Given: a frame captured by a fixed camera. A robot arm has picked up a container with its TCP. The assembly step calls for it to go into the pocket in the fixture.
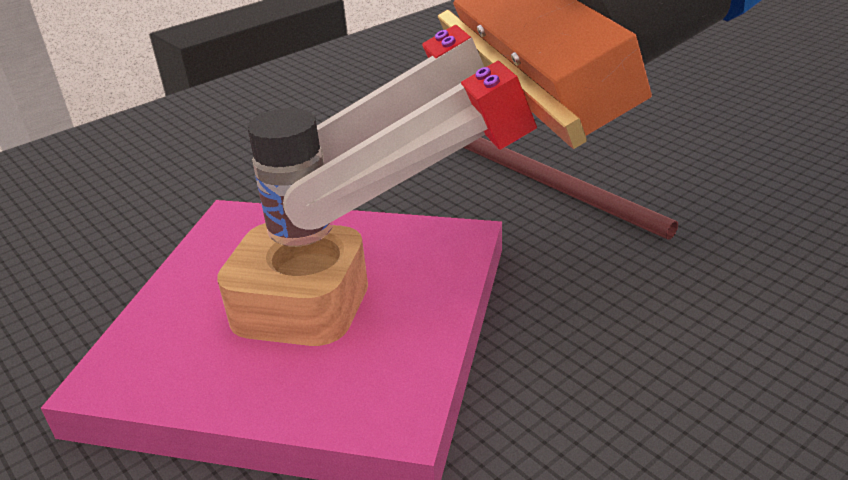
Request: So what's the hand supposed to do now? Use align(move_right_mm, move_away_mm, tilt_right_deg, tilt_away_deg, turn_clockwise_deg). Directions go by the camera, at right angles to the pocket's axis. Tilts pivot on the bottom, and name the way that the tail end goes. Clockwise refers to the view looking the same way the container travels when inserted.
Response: align(0.0, 0.0, 0, 0, 0)
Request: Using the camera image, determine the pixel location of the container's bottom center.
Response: (301, 230)
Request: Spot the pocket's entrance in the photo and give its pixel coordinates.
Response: (305, 252)
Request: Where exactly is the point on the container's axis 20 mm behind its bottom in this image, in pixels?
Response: (293, 188)
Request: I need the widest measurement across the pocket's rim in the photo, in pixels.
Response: 69
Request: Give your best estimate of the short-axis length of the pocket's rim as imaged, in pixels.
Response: 38
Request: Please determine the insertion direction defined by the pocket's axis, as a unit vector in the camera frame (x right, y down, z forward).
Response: [0.06, 0.82, 0.57]
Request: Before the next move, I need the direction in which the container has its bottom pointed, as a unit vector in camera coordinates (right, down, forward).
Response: [0.06, 0.82, 0.57]
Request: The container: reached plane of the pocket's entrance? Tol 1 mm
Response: no
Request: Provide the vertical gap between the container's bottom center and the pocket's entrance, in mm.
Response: 10.9
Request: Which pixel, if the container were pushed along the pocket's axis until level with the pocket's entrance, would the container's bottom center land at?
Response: (305, 252)
